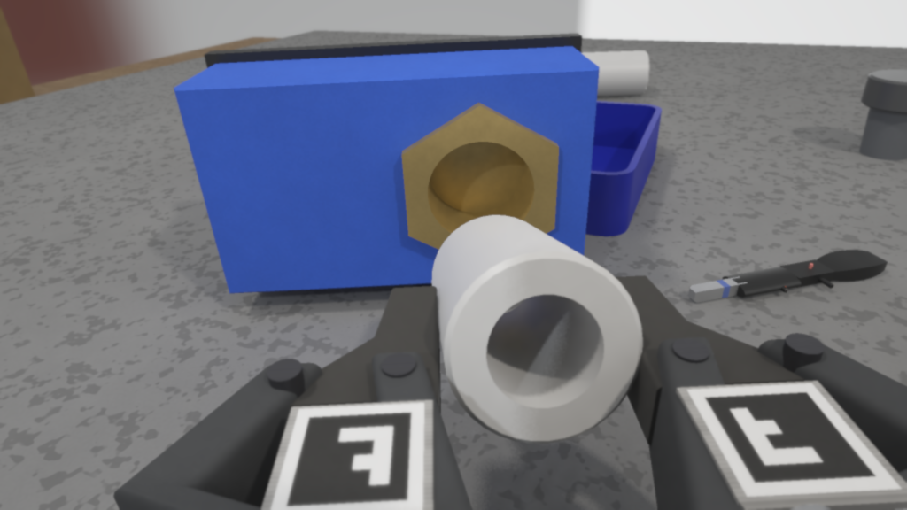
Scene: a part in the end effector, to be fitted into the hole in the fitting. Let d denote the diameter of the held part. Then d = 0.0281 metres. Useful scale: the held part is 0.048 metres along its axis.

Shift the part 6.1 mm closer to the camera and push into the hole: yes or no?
No. Tilt the part's rear end 6° left and 18° farther from the camera, pivoting on its leading end. Then make that move, and slide it straight in.
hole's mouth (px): (481, 193)
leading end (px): (495, 278)
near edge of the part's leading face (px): (481, 217)
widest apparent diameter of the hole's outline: 107 px
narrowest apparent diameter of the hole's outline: 98 px
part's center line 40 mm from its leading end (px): (533, 334)
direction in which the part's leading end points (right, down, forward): [-0.06, -0.17, 0.98]
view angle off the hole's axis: 23°
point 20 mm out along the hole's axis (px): (487, 226)
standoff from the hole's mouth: 33.7 mm
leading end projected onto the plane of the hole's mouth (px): (483, 214)
